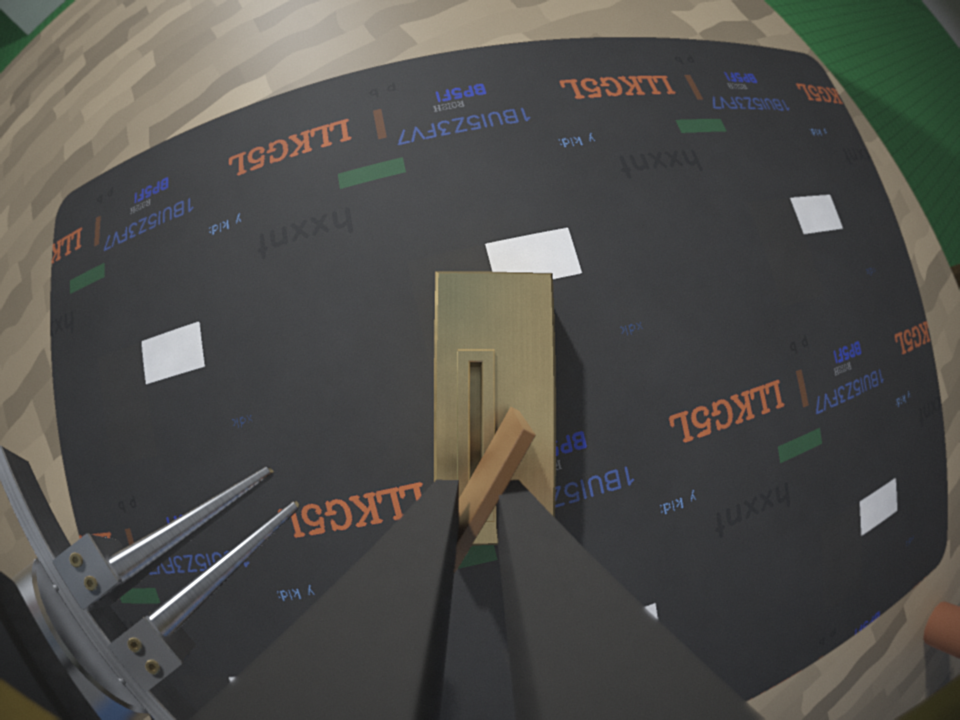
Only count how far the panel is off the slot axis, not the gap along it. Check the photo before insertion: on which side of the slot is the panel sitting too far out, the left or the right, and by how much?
The right, 1.0 mm
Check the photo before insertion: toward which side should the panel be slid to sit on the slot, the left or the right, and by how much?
The left, 1.0 mm
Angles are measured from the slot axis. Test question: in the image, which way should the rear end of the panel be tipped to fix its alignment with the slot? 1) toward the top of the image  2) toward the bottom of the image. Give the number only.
1
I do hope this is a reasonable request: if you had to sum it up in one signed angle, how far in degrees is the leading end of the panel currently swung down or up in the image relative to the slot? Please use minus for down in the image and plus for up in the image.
+6°
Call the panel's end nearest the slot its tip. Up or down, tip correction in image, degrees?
Down 6°
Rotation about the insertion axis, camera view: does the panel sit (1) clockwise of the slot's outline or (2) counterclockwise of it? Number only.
1
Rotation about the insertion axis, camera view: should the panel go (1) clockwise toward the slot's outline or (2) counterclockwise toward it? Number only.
2
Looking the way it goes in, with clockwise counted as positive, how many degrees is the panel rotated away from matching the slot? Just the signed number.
+29
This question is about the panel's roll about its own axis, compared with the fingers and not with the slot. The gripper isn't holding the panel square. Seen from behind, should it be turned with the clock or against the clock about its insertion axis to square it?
It should be turned against the clock.
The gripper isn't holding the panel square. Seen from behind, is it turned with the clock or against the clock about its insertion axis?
It's turned with the clock.
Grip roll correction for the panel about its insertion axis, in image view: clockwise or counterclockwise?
counterclockwise
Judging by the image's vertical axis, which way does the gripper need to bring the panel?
Up
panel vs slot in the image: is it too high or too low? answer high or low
low
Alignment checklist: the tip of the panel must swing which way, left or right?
left
